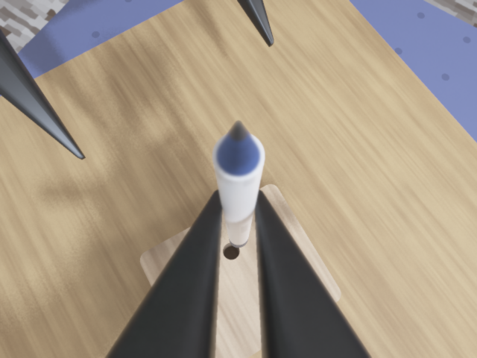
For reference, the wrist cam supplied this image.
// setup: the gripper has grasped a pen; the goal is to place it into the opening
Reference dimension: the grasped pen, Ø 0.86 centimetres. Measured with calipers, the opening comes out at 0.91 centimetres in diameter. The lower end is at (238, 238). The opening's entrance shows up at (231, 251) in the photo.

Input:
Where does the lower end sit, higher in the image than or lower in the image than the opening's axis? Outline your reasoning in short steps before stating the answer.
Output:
Lower end at (238, 238), opening at (231, 251)
Gap along the axis ≈ 33.0 mm
Pushed straight in, it lands at (237, 245)
Its miss has a component of 5.3 px up in the image
Scale that way ≈ 1.9 px/mm
Offset = 5.3 / 1.9 = 2.8 mm
Final answer: higher
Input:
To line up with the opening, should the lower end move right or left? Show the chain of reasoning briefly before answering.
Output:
Lower end at (238, 238), opening at (231, 251)
Gap along the axis ≈ 33.0 mm
Pushed straight in, it lands at (237, 245)
Its miss has a component of 5.8 px right
Scale that way ≈ 1.87 px/mm
Offset = 5.8 / 1.87 = 3.1 mm
Final answer: left
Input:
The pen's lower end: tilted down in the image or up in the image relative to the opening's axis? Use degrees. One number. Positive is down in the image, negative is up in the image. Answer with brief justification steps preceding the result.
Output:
Lower end at (238, 238)
50 mm back along its center line: (238, 218)
If it were straight, that would be at (241, 219)
The difference has a component of 0.2 px up in the image
At about 3.11 px/mm, that's 0.2 / 3.11 = 0.1 mm
Its tail end leans asin(0.1 / 50) = 0° that way
Final answer: 0
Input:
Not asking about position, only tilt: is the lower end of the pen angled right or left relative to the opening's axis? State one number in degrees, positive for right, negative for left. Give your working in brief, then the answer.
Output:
Lower end at (238, 238)
50 mm back along its center line: (238, 218)
If it were straight, that would be at (241, 219)
The difference has a component of 3.4 px left
At about 3.13 px/mm, that's 3.4 / 3.13 = 1.1 mm
Its tail end leans asin(1.1 / 50) = 1° that way, so its lower end points right
Final answer: 1
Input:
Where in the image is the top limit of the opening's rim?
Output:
(231, 242)
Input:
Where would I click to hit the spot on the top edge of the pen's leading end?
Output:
(238, 231)
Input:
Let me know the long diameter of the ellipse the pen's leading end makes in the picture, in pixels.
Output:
15
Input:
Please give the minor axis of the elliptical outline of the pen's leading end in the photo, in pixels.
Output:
15
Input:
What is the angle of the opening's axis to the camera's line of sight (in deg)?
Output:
5
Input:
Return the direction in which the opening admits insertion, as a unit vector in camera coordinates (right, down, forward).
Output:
[-0.02, 0.28, 0.96]
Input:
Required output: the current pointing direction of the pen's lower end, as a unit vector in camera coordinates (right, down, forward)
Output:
[0.00, 0.28, 0.96]
